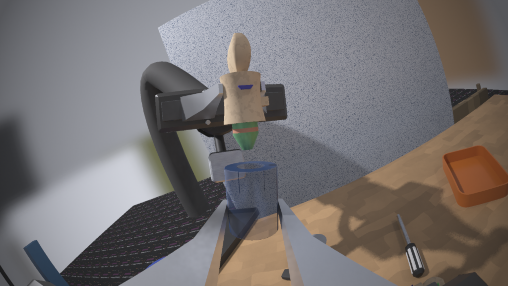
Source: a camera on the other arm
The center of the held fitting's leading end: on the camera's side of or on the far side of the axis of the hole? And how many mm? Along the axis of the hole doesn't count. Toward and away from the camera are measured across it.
Unclear from this view: probably between 8 mm to the camera's side and 4 mm to the far side. I'd look again from closer, or from another side.

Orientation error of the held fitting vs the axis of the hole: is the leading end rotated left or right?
Right

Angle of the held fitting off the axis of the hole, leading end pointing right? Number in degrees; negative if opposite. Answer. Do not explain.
3

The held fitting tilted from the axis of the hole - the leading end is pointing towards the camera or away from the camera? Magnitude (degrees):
0°

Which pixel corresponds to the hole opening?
(250, 165)

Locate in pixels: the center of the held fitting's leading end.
(247, 149)

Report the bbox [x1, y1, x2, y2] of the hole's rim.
[237, 163, 263, 168]

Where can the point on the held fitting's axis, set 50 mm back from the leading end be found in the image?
(238, 62)

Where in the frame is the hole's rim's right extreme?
(263, 165)

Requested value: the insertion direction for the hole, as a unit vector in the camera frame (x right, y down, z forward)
[0.05, 0.99, 0.09]

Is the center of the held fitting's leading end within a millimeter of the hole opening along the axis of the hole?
No

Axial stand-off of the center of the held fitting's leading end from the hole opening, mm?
9 mm

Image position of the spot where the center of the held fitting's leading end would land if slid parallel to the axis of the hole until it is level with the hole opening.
(248, 165)

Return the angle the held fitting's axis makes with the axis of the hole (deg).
3°
